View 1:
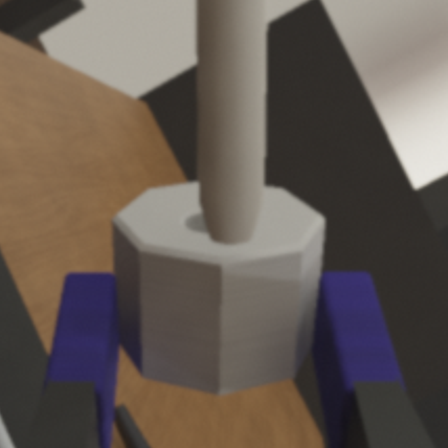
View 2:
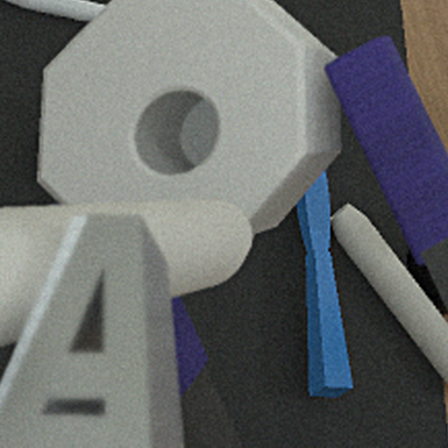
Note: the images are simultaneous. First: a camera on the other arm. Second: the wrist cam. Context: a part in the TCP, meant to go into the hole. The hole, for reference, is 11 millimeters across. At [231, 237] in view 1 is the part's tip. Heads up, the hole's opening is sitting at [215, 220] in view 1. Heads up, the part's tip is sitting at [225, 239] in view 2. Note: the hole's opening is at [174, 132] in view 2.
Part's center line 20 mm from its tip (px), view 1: [231, 108]
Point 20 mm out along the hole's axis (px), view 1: [217, 106]
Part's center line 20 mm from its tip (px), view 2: [160, 249]
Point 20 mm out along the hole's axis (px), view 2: [112, 131]
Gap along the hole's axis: 3.7 mm
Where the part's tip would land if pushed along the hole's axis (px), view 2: [234, 236]
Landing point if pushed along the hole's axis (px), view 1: [230, 258]
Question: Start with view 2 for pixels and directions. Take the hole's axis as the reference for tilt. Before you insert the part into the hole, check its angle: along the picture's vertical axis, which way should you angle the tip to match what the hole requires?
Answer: Up
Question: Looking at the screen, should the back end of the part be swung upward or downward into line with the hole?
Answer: downward
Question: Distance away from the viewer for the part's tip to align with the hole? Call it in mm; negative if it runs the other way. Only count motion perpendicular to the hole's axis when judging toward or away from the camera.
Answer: 7.4
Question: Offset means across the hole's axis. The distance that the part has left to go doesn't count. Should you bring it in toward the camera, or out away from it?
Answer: Out away from it
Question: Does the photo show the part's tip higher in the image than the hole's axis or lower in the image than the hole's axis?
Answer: Lower
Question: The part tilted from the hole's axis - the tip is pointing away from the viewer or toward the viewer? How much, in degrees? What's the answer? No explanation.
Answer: 2.5° toward
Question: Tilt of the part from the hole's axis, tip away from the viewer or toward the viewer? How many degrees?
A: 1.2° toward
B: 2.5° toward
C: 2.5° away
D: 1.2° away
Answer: B
